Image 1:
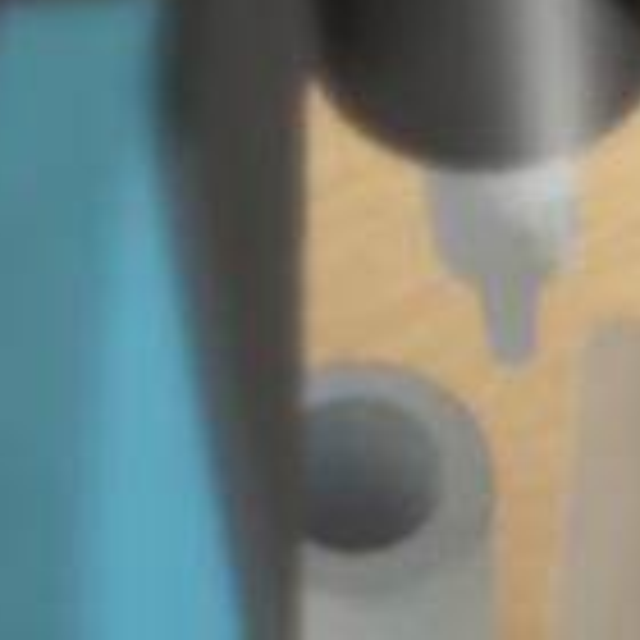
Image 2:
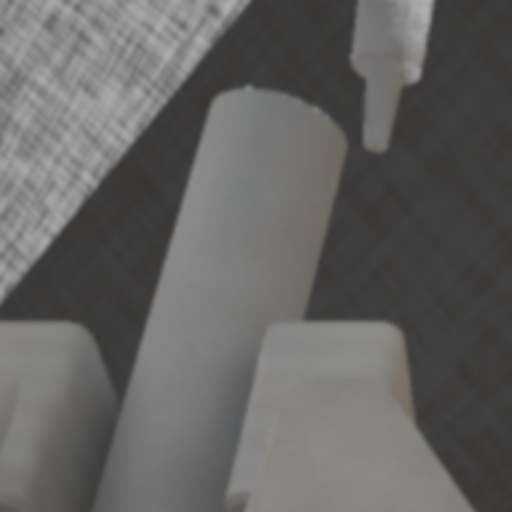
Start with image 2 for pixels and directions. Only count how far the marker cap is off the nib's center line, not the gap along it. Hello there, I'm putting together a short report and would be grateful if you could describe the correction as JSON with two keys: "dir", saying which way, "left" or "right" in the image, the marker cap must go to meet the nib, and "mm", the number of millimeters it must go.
{"dir": "right", "mm": 7.6}

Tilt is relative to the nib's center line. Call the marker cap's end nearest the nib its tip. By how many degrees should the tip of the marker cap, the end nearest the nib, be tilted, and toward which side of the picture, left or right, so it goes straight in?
5° to the left

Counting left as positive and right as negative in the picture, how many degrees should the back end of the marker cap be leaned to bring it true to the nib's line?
-5°

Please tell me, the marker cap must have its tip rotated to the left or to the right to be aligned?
To the left.

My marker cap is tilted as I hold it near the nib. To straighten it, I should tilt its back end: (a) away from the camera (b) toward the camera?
a

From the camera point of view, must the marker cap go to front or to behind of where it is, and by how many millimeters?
To behind, 1.8 mm

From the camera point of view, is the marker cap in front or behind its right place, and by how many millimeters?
In front, 1.8 mm
